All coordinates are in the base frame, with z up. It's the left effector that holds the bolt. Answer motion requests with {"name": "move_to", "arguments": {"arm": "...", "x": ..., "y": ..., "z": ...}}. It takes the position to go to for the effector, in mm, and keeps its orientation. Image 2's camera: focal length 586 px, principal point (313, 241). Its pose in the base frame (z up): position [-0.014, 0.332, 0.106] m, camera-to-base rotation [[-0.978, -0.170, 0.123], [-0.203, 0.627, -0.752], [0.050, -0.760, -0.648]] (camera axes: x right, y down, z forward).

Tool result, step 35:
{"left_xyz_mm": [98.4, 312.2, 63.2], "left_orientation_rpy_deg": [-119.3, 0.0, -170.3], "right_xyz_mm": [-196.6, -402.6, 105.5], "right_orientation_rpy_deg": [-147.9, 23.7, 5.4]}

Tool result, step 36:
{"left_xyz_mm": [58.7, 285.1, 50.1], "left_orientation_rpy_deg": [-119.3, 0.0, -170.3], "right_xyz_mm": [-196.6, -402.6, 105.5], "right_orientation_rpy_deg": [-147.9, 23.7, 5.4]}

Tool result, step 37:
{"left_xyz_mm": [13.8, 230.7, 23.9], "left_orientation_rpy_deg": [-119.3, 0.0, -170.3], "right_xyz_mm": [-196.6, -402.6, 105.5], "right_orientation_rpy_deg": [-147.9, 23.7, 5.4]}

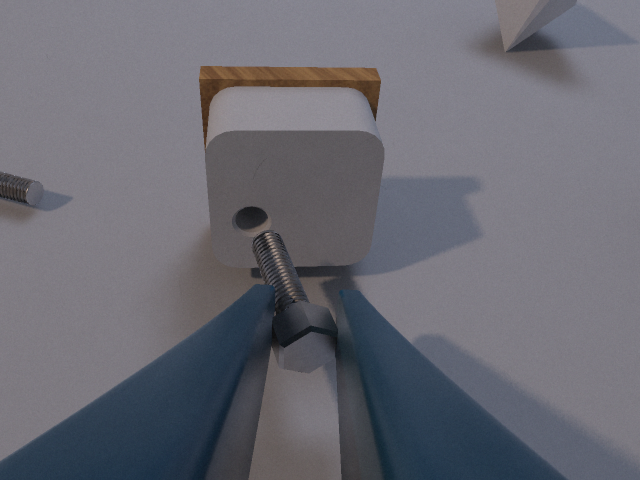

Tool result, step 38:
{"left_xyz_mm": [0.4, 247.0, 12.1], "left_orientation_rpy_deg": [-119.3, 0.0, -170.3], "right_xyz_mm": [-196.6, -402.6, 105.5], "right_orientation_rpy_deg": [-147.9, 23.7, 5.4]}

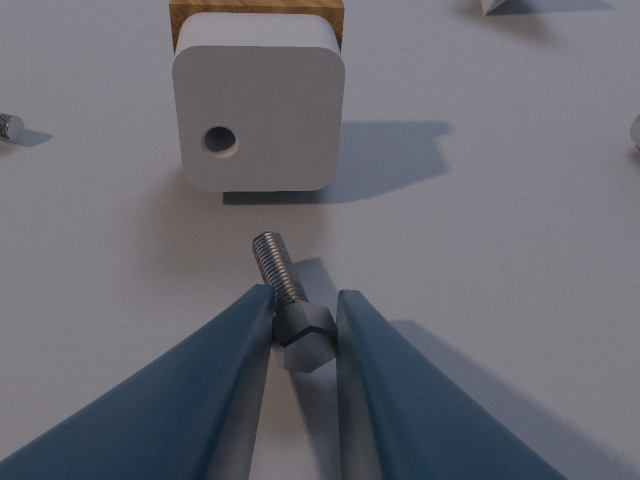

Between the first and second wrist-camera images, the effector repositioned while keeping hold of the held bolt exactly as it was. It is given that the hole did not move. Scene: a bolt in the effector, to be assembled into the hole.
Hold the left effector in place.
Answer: {"name": "move_to", "arguments": {"arm": "left", "x": 0.4, "y": 247.0, "z": 12.1}}
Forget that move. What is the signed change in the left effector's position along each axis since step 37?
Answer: [-13.4, 16.3, -11.8]
